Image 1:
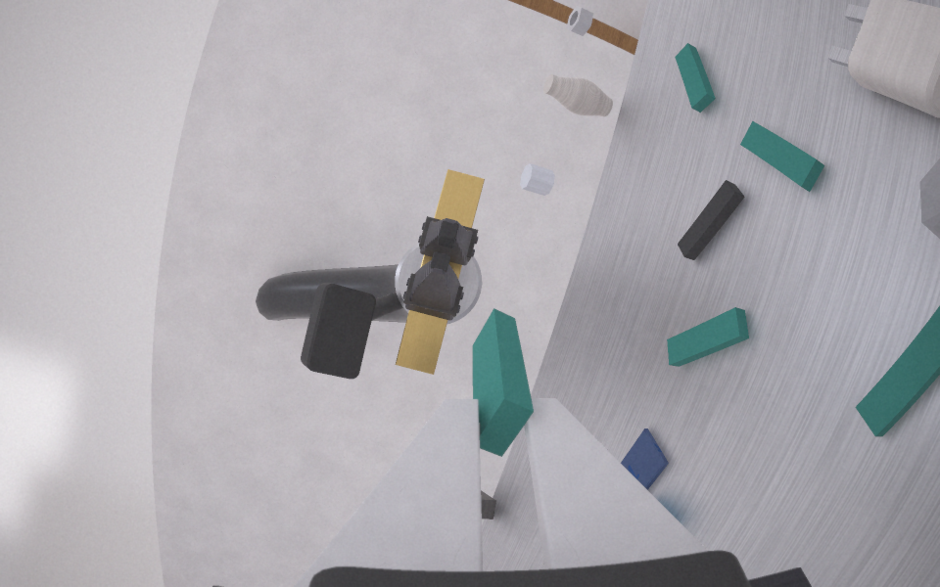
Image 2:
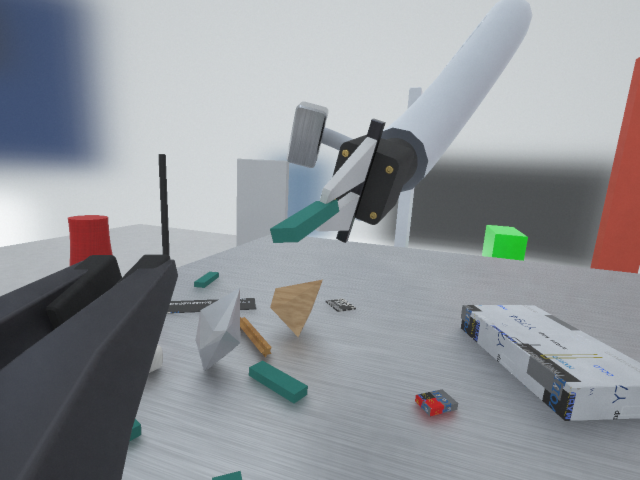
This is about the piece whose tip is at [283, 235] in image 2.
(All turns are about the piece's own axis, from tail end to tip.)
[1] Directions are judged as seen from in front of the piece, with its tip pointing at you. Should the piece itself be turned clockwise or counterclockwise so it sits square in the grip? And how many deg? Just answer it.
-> 27.0° clockwise
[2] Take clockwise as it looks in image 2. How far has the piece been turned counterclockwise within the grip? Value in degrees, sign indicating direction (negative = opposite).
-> +27.0
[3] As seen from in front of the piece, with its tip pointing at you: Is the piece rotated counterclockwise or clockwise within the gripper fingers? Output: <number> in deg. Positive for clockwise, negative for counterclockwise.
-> -27.0
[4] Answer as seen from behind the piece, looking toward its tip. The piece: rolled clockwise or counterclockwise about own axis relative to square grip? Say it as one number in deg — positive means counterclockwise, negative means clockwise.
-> -27.0
